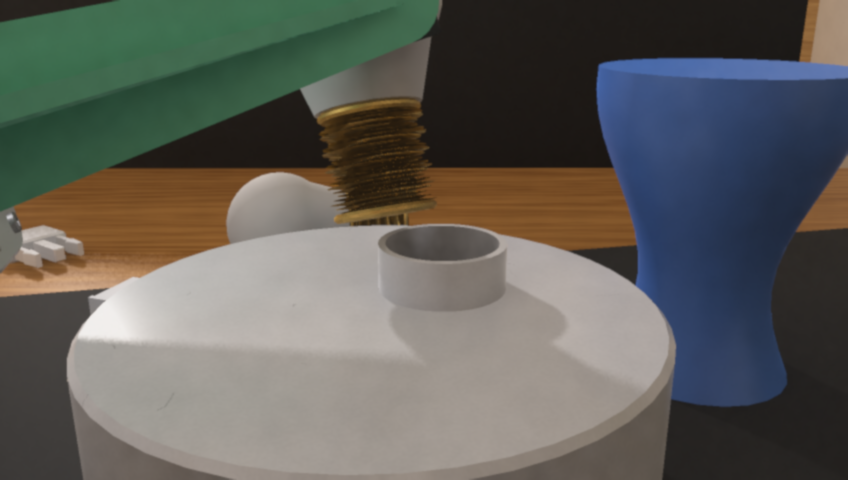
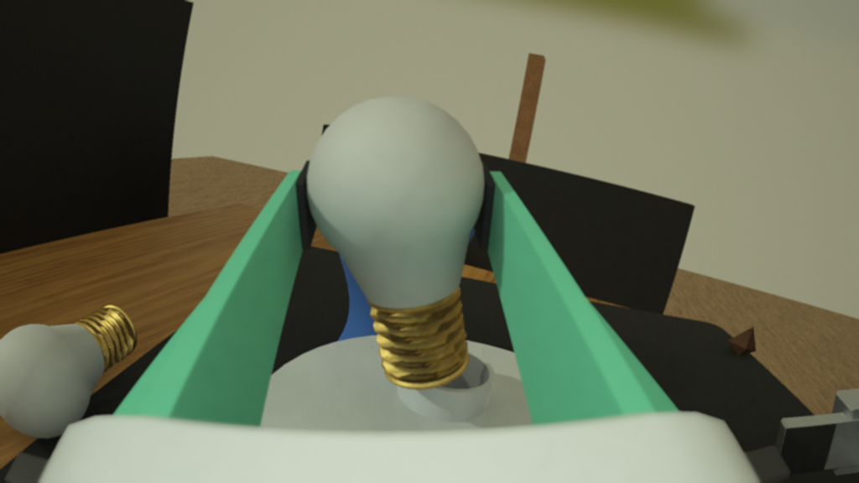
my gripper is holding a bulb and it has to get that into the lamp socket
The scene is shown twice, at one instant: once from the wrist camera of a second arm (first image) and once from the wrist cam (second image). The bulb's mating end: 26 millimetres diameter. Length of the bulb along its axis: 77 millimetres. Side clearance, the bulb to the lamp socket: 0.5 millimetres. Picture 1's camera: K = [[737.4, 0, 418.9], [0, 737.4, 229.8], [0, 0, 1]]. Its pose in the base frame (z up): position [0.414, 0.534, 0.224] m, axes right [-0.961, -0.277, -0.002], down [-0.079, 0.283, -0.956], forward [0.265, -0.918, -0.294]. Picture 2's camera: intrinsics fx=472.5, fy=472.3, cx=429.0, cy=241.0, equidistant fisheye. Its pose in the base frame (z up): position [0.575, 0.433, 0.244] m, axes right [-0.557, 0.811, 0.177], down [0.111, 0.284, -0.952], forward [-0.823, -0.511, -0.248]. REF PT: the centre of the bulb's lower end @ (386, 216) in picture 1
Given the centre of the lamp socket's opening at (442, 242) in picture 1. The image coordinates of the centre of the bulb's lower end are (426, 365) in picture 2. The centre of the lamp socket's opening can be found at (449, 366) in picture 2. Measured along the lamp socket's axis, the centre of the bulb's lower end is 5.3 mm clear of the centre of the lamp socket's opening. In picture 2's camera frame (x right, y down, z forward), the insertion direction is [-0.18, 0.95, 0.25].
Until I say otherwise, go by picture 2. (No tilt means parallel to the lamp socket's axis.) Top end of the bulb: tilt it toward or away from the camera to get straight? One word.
away

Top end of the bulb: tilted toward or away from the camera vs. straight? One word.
toward

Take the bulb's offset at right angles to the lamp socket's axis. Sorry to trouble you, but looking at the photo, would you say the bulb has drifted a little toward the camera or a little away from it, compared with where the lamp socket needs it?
toward

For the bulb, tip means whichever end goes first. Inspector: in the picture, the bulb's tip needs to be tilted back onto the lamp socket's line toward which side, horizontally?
Left

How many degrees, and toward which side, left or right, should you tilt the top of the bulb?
18 degrees, right

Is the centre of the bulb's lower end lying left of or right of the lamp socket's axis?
Left
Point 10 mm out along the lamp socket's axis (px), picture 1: (442, 201)
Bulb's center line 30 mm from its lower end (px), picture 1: (365, 92)
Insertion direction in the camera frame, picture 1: [0.00, 0.96, 0.29]
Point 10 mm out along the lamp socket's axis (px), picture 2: (455, 339)
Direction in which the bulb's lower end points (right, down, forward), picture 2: [0.14, 0.94, 0.31]
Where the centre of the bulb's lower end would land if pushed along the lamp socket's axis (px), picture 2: (423, 380)
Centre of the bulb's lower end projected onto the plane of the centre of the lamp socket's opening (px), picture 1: (386, 236)

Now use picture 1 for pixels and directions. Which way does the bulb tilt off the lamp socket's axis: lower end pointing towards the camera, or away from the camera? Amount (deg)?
Towards, 16°

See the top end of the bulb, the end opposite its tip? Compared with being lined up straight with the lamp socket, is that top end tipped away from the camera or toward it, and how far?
Away from the camera, 16 degrees.

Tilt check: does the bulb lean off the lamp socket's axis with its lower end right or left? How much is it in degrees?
Right, 9°
